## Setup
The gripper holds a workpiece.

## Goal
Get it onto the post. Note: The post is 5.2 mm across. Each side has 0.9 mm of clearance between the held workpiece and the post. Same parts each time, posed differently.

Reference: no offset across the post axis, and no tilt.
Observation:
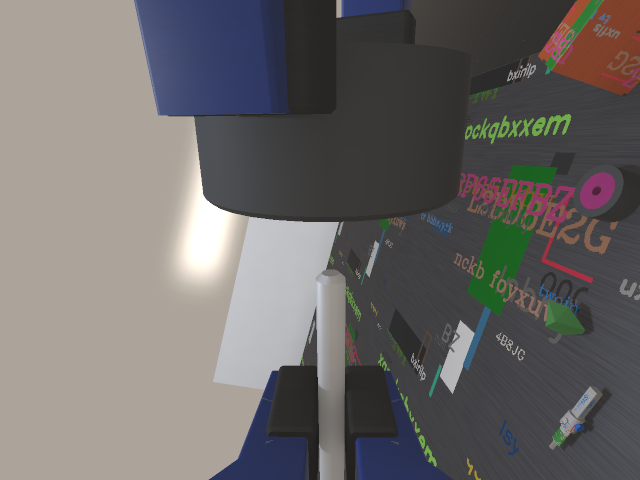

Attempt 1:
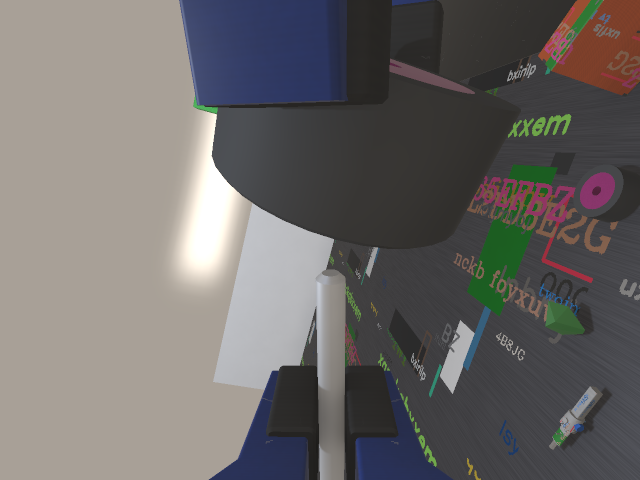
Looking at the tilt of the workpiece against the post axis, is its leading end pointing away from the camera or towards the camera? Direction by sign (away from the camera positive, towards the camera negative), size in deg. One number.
13
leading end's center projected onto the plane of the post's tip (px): x=337, y=272
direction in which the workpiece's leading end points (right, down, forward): [-0.27, 0.82, 0.50]

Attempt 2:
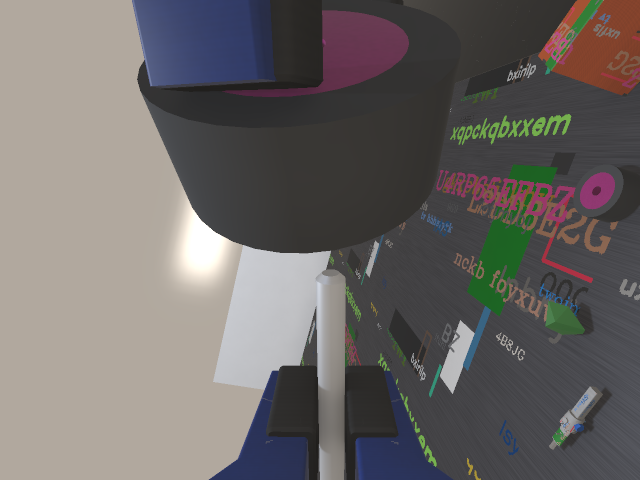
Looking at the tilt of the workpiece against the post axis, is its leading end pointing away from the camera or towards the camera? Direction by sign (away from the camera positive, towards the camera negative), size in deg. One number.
29
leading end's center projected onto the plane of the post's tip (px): x=313, y=270
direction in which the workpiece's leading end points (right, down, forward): [0.08, 0.68, 0.73]
